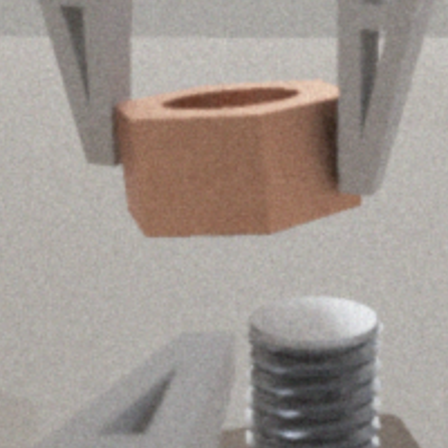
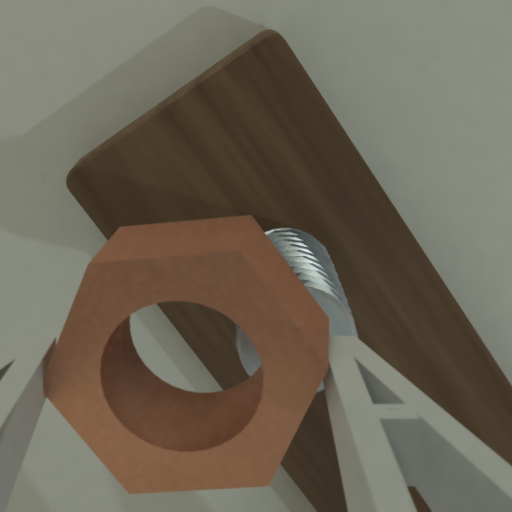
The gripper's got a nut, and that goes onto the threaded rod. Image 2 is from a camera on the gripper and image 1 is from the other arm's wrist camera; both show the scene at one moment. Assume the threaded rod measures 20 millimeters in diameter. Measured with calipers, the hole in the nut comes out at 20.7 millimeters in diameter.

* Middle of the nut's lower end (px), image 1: [243, 209]
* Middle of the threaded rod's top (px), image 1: [314, 317]
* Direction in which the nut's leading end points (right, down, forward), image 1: [0.07, 0.97, 0.23]
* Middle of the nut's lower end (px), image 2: [200, 327]
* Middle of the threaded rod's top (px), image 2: [297, 344]
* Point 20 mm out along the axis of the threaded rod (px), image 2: [307, 401]
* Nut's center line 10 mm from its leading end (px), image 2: [189, 355]
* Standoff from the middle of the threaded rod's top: 13 mm
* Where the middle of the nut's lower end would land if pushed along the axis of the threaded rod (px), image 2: [203, 297]
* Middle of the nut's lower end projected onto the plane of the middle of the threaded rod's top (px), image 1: [243, 287]

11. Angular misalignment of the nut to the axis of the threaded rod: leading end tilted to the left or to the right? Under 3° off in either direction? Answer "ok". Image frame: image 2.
Right

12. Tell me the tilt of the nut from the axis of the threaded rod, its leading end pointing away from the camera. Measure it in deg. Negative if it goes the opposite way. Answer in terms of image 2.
1

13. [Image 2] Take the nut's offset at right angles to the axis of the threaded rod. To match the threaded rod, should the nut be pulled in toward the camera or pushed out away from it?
Pushed out

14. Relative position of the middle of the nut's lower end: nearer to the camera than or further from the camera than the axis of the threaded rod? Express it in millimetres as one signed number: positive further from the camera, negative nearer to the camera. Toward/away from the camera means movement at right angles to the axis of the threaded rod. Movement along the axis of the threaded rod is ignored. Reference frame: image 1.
13

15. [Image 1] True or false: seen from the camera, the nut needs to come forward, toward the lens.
True
